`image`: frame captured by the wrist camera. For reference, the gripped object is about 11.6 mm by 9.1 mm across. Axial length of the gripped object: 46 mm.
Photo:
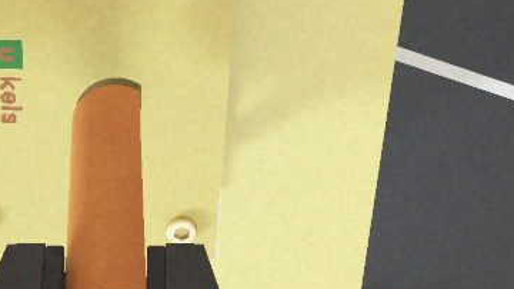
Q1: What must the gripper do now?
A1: Shift the gripped object 3.9 mm away from the camera. Then slide it straight in.
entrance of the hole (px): (116, 115)
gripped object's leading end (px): (114, 122)
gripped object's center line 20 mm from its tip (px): (115, 204)
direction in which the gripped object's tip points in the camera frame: [-0.03, -0.60, 0.80]
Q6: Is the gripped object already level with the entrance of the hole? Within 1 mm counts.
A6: no
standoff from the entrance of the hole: 8.8 mm
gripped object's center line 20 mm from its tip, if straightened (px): (111, 203)
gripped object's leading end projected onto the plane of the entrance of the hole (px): (116, 90)
